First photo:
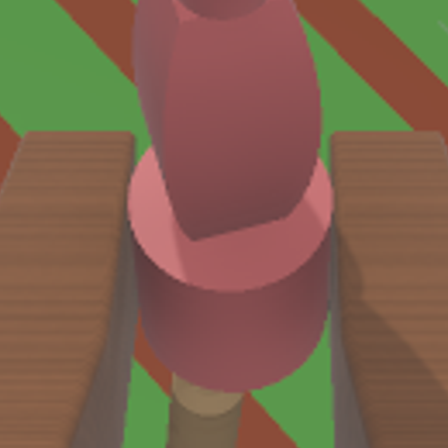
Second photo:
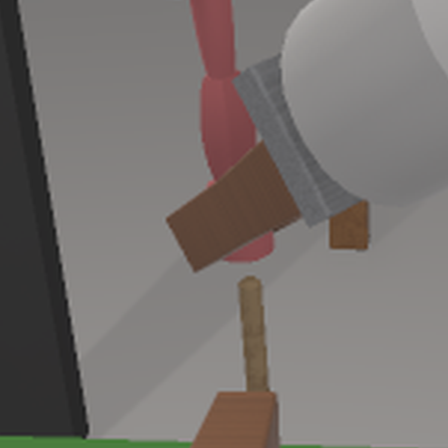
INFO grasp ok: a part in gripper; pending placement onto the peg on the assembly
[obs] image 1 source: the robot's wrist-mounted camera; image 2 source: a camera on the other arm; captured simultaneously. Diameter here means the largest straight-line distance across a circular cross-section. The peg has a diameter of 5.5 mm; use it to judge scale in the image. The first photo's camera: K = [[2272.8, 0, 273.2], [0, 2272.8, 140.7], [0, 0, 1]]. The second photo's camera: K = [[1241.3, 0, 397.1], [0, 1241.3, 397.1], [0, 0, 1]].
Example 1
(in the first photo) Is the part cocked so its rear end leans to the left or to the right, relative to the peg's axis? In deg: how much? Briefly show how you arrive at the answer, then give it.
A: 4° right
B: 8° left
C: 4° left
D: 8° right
Bottom at (233, 308)
30 mm back along its center line: (226, 86)
If it were straight, that would be at (263, 83)
The difference has a component of 36.7 px to the left
At about 16.45 px/mm, that's 36.7 / 16.45 = 2.2 mm
Its rear end leans asin(2.2 / 30) = 4° that way, so its bottom points to the right
=> C

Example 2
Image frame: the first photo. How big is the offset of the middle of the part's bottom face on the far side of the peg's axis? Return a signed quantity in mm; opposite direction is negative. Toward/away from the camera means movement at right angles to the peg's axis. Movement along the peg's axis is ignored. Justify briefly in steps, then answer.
The first photo: bottom at (233, 308), peg at (209, 375)
The second photo: bottom at (245, 248), peg at (249, 279)
Let g be the gap along the axis, d the offset away from the first photo's camera, and s the offset to the right in the first photo
s ≈ 1.2 mm
In the first photo it looks 5.0 mm out along the axis: 0.43 g + 0.9 d - 0.01 s = 5.0
In the second photo it looks 6.9 mm out along the axis: 0.89 g + 0.38 d + 0.24 s = 6.9
Solving: g = 6.3 mm, d = 2.5 mm
=> 2.5
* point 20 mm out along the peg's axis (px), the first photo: (224, 246)
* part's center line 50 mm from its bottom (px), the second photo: (215, 34)
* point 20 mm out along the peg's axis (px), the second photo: (243, 198)
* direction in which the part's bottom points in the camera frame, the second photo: [0.05, 0.81, 0.58]
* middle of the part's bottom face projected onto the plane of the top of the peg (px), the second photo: (247, 274)
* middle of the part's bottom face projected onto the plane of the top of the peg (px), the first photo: (228, 347)
